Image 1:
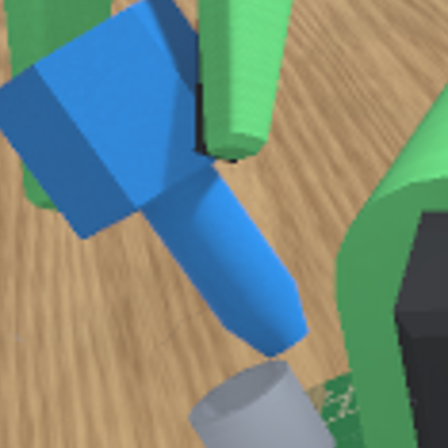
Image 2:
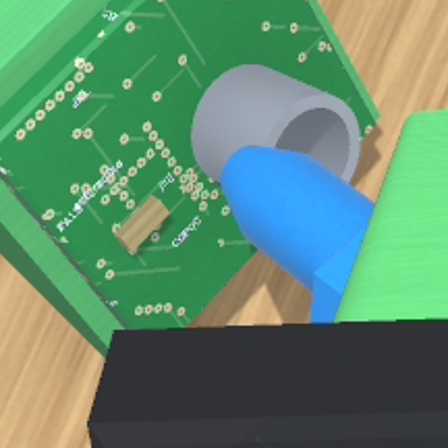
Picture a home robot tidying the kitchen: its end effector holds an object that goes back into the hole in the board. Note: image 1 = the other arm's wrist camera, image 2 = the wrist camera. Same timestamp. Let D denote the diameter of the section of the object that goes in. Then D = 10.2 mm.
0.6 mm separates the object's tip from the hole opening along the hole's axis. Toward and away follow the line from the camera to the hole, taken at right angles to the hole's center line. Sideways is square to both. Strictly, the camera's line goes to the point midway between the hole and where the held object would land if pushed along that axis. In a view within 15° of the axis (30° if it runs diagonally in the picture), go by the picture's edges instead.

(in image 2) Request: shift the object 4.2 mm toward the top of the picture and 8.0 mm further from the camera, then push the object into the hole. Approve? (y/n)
No. Swing the object's tail end 8.0° toward the top of the picture and 3.6° nearer to the camera, pivoting on its tip. Then make that move, and slide it straight in.
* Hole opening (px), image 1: (238, 391)
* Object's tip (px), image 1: (288, 344)
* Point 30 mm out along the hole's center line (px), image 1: (106, 181)
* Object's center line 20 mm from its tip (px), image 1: (193, 212)
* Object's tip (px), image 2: (244, 171)
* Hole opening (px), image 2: (311, 157)
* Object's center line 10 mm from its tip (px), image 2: (305, 218)
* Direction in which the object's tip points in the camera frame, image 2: [-0.63, -0.51, 0.58]
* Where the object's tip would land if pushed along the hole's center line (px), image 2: (240, 169)
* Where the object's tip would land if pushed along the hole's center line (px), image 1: (290, 348)

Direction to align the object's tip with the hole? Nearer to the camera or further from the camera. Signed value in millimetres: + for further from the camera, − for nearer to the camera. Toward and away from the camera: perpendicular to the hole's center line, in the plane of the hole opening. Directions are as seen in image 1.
-4.3

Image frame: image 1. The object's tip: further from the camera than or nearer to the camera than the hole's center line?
Further

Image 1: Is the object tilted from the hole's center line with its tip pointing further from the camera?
No
